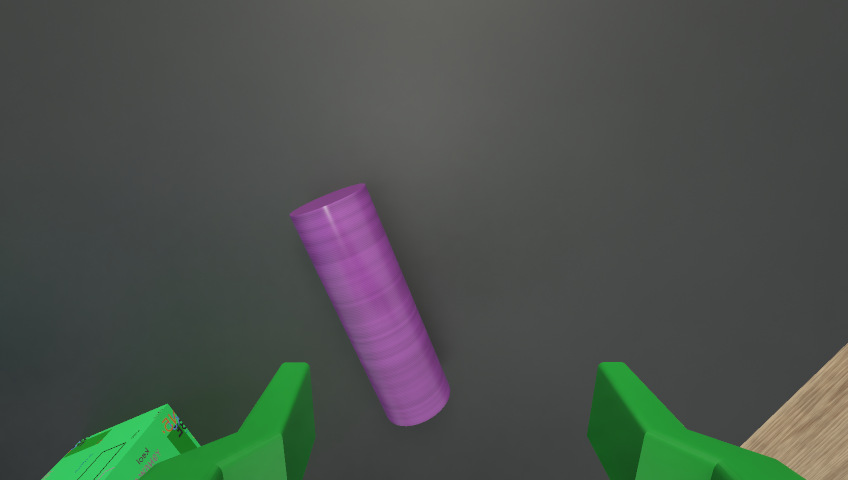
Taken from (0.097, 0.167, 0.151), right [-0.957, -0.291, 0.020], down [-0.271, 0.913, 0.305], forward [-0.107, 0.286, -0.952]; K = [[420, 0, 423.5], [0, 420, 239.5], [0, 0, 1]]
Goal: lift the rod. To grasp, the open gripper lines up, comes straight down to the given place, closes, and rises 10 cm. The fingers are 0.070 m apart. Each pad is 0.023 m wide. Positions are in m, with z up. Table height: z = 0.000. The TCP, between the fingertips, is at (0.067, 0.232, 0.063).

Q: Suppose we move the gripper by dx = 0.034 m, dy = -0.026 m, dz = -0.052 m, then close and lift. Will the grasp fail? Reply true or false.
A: false

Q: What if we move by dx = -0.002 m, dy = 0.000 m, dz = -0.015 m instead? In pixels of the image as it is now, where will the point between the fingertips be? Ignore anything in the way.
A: (457, 368)
